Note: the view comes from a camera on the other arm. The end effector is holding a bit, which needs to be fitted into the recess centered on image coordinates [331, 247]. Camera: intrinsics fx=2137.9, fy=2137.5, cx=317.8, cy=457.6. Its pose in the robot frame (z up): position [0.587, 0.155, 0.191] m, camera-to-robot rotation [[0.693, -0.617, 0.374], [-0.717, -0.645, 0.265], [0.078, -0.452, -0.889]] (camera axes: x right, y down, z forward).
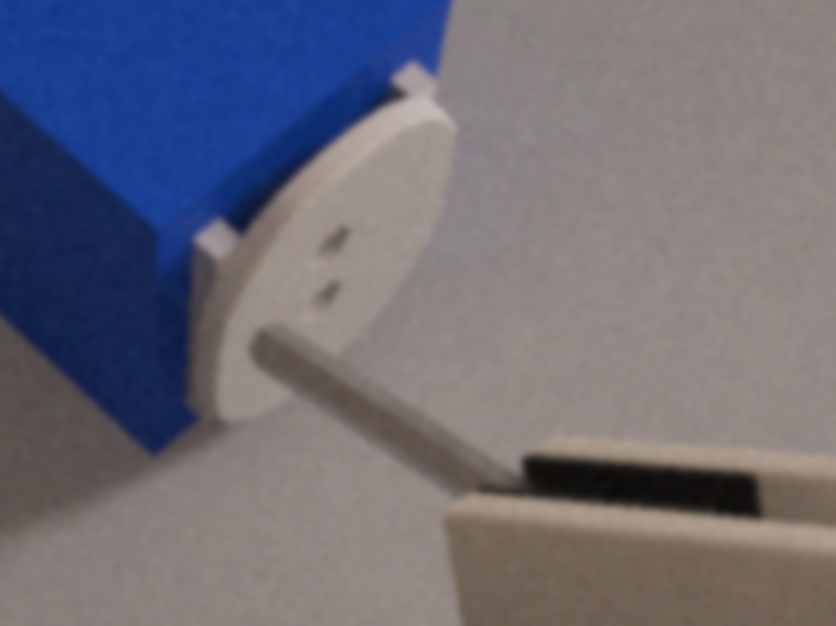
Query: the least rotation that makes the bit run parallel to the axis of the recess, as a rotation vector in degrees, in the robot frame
[16, 0, -1]
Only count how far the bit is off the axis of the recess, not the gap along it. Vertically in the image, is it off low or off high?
Low
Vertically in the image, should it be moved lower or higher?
Higher
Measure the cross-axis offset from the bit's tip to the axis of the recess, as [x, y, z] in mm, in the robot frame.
[11.5, 0.0, -0.1]
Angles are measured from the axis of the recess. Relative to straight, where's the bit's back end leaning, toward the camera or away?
It's leaning toward the camera.
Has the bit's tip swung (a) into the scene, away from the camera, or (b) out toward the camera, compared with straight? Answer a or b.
a
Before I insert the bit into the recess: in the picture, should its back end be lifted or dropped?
Dropped
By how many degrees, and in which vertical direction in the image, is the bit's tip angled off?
8° down
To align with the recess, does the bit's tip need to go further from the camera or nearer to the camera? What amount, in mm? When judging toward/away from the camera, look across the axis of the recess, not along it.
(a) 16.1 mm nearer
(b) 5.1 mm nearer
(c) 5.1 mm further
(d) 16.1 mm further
c
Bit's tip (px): (263, 341)
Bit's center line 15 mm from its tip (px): (388, 422)
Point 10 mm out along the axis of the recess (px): (411, 316)
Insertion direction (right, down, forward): [-0.72, -0.64, 0.27]
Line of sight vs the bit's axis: 57°
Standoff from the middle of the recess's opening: 2.8 mm
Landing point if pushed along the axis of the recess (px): (241, 322)
